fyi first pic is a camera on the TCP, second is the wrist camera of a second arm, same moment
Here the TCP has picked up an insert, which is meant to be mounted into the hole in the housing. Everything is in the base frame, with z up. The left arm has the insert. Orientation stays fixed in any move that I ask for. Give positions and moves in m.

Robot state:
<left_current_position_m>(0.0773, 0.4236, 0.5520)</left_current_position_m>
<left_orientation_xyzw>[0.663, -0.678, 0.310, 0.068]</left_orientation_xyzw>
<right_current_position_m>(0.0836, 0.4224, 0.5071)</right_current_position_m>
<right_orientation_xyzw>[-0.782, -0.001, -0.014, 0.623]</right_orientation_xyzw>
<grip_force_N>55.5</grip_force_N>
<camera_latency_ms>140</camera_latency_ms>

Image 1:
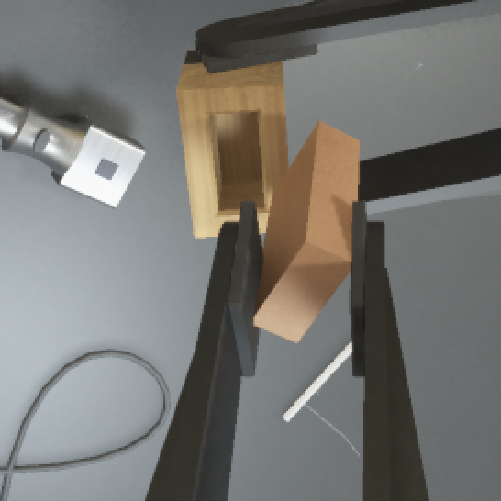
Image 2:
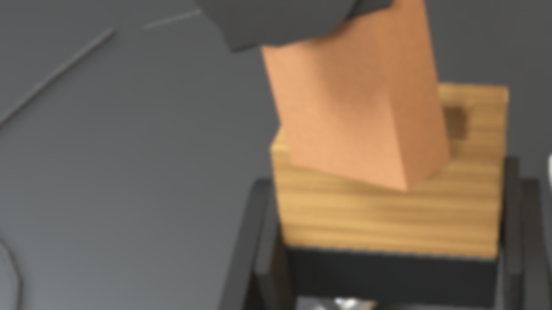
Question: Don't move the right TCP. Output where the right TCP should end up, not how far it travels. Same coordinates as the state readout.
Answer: (0.0836, 0.4224, 0.5071)

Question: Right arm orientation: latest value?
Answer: [-0.782, -0.001, -0.014, 0.623]
